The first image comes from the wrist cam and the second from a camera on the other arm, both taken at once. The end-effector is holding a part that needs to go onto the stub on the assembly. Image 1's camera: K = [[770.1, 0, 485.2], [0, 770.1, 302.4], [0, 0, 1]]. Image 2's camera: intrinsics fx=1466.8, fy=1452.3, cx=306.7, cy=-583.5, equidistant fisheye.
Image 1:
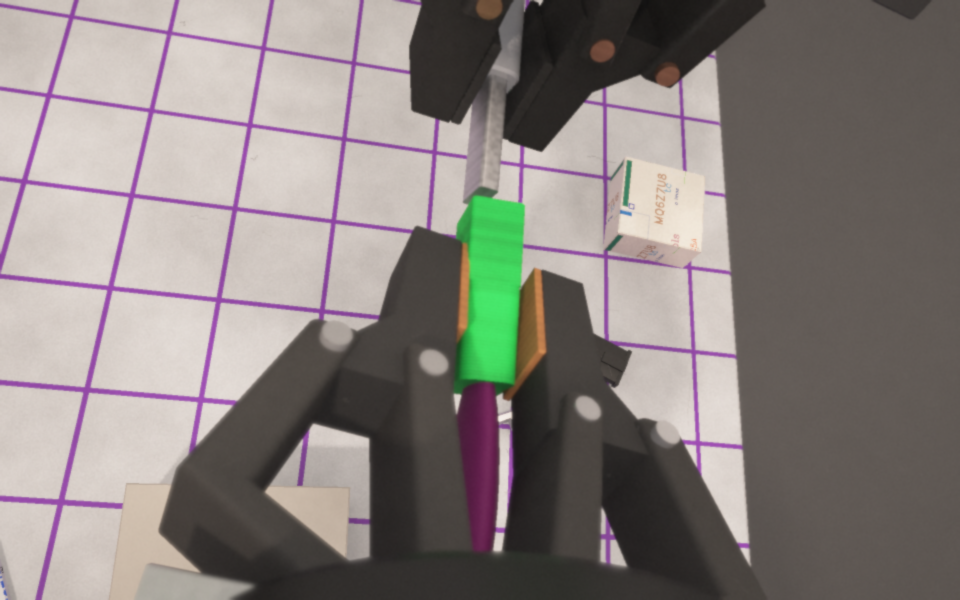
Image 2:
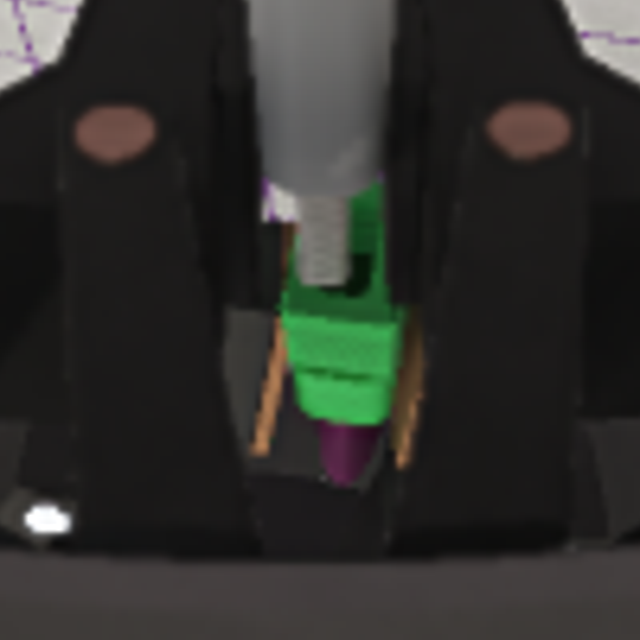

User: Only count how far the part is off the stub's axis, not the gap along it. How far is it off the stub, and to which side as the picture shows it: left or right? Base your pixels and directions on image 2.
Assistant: 2.5 mm to the right

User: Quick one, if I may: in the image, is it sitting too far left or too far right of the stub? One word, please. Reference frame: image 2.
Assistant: right

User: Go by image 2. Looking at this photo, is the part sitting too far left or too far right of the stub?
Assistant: It's sitting too far right.
